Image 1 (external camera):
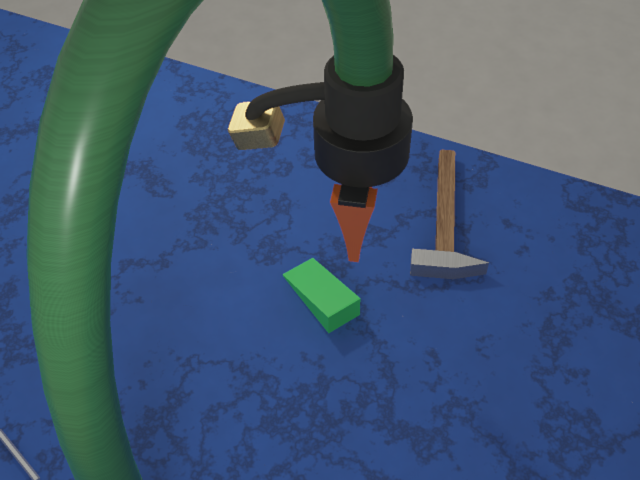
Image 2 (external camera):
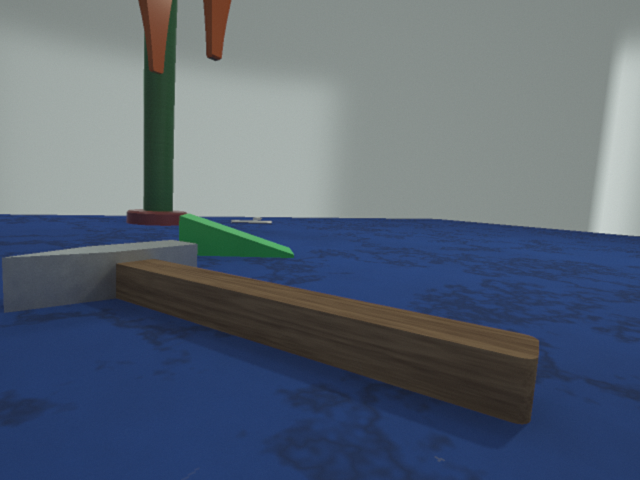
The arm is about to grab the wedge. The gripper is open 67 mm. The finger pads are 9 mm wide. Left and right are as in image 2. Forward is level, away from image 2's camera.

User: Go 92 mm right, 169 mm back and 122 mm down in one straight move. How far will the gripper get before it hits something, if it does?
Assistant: All the way
